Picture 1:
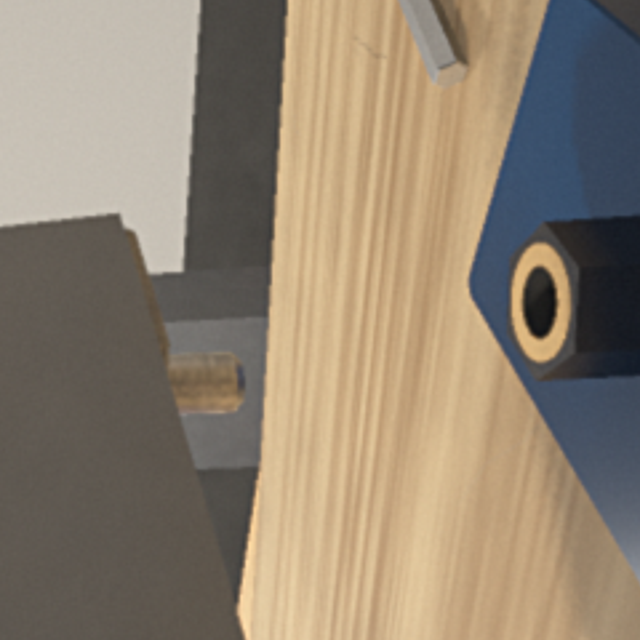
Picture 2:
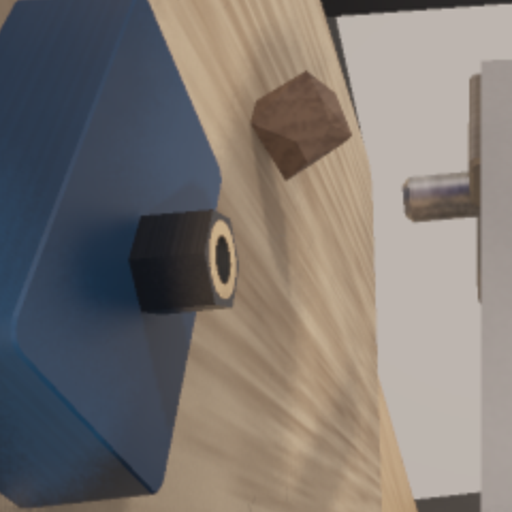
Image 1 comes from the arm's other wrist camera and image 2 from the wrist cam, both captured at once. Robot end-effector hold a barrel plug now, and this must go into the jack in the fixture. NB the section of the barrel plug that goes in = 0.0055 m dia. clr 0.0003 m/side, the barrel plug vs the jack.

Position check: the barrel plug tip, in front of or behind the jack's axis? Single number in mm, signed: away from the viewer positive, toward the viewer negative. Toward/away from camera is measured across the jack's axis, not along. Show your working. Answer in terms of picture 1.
Picture 1: tip at (240, 381), jack at (539, 302)
Picture 2: tip at (404, 200), jack at (223, 259)
Let g be the gap along the axis, d the offset away from picture 1's camera, and s the offset downward in picture 1
s ≈ 5.4 mm
In picture 1 it looks 23.1 mm out along the axis: 0.91 g + 0.42 d - 0.01 s = 23.1
In picture 2 it looks -5.0 mm across the axis (down is positive): -1.0 d + 0.02 s = -5.0
Solving: g = 23.1 mm, d = 5.1 mm
So: +5.1

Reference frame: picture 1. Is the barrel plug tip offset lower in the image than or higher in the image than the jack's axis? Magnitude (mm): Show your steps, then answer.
Tip at (240, 381), jack at (539, 302)
Gap along the axis ≈ 23.2 mm
Pushed straight in, it lands at (513, 368)
Its miss has a component of 64.0 px toward the bottom of the picture
Scale that way ≈ 11.75 px/mm
Offset = 64.0 / 11.75 = 5.4 mm
So: 5.4 mm lower

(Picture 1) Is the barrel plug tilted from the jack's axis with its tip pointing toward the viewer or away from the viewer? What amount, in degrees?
0 deg

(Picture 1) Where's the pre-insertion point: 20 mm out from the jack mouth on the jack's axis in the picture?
(288, 317)

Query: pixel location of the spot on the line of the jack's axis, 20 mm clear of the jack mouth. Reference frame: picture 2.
(385, 244)

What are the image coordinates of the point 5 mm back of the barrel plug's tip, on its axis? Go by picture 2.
(446, 196)

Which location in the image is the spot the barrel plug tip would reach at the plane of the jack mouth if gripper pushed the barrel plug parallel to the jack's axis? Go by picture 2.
(205, 218)

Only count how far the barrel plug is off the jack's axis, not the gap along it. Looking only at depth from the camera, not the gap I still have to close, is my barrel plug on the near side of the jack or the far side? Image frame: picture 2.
It's on the near side.
